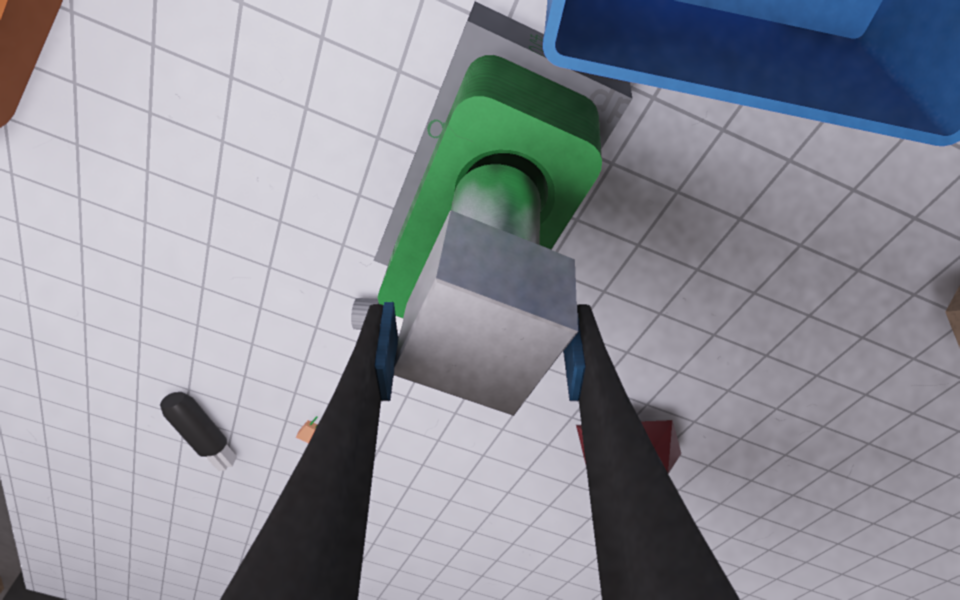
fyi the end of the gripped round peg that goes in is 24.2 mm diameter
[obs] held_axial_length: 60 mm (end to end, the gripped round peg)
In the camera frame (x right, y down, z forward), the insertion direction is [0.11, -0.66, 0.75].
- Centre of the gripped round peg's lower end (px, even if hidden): [497, 199]
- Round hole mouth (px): [504, 195]
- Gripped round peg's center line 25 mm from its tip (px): [490, 253]
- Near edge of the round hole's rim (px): [510, 157]
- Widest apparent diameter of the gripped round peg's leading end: 73 px
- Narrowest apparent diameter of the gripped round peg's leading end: 62 px
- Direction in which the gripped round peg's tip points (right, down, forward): [0.09, -0.66, 0.75]
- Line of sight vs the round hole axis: 32.2 deg
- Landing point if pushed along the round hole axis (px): [498, 195]
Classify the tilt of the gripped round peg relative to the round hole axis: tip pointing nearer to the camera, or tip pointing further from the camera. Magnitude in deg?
0.3 deg further
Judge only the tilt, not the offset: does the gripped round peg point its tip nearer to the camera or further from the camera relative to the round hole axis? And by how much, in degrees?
0.3 deg further
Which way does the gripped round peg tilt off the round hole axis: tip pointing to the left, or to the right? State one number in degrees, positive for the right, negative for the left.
-1.3
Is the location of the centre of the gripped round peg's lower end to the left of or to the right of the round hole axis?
Left
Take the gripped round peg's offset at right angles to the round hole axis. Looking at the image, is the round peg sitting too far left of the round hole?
Yes
